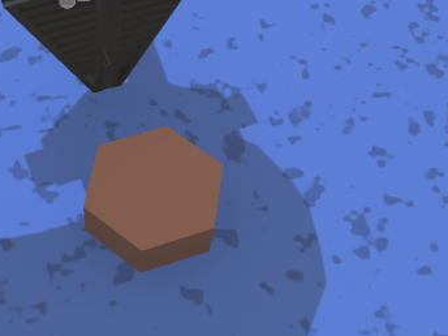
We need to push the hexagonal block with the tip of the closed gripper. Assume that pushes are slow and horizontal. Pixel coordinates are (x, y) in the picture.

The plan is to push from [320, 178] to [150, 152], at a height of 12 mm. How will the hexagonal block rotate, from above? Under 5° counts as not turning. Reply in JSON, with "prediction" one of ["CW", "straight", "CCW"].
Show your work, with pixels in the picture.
In the picture, it goes mostly left.
The center of mass is at [153, 197]. Projected to the push's height, it's at [154, 191].
The push's line passes above the center of mass.
Pushing left, above the center of mass, turns it counterclockwise.
Answer: {"prediction": "CCW"}
